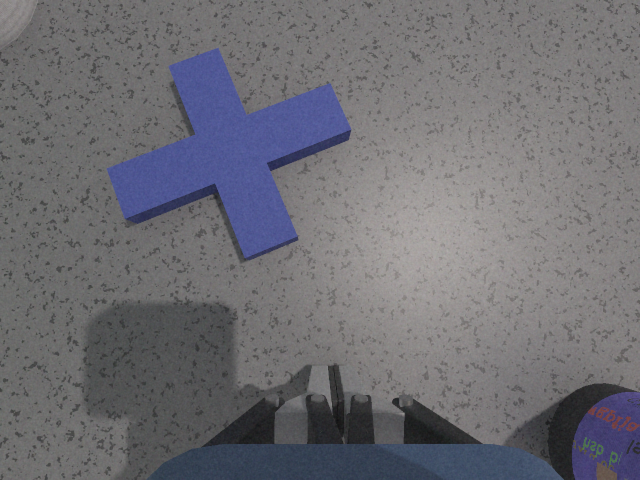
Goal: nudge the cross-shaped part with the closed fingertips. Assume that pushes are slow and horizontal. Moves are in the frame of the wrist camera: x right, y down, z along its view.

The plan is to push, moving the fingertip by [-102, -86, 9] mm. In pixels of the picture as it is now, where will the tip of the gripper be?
[106, 183]

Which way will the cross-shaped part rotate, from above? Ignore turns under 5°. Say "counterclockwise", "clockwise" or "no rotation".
clockwise
